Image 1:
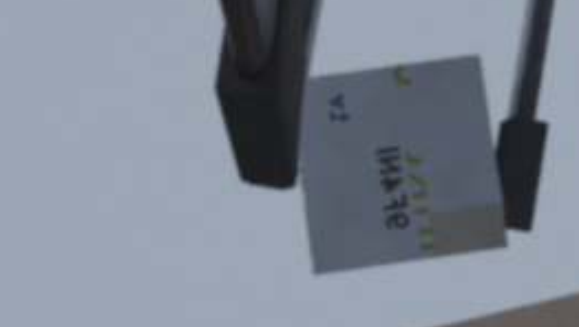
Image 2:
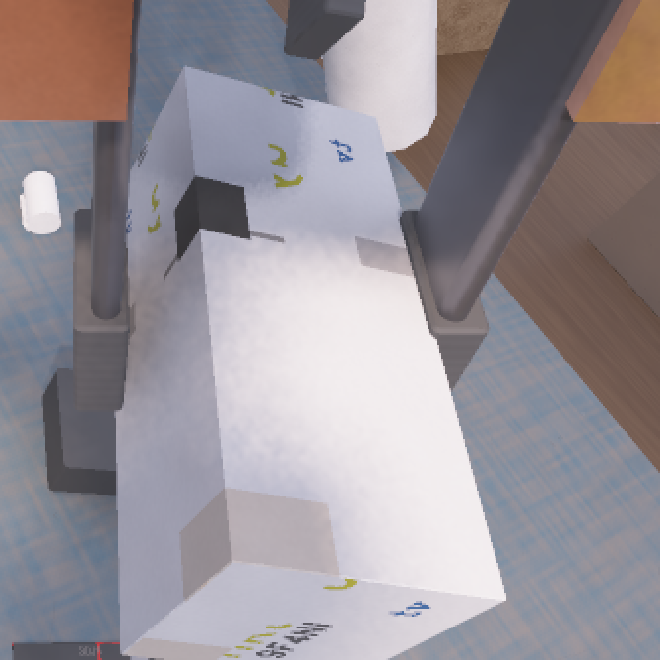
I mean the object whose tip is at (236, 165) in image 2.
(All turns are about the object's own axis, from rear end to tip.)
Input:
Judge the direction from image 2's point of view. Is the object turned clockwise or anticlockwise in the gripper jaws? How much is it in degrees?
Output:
18° clockwise
